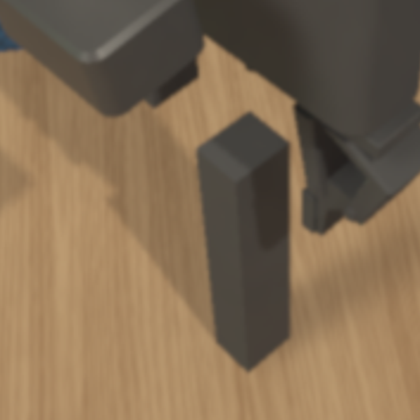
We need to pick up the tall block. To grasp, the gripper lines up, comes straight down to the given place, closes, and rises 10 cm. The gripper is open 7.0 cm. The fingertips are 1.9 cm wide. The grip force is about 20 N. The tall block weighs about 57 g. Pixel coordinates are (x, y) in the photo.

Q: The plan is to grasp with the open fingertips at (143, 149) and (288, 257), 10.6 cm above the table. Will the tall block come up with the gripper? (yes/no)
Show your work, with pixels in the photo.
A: Way in: clear.
The fingers overlap it by 2.3 cm from their tips.
Width at the pads: 2.0 cm
Once gripped, the pads press on it head-on.
Weight: about 57 g
Center of mass: (248, 254), 0.9 cm horizontally from the middle of where it's gripped
The pads can hold that.
Answer: yes
